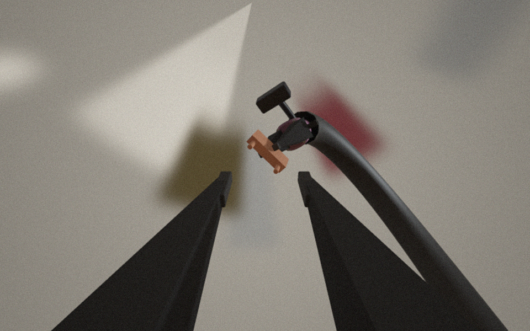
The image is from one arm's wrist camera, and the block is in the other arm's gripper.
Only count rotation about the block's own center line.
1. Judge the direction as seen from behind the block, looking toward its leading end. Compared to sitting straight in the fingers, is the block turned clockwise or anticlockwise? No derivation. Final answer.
clockwise
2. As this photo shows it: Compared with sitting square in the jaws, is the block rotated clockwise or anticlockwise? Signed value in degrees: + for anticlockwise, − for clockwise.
15.3
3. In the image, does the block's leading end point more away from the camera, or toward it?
toward
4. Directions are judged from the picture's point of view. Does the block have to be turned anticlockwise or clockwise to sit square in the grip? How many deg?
clockwise, 15.3°
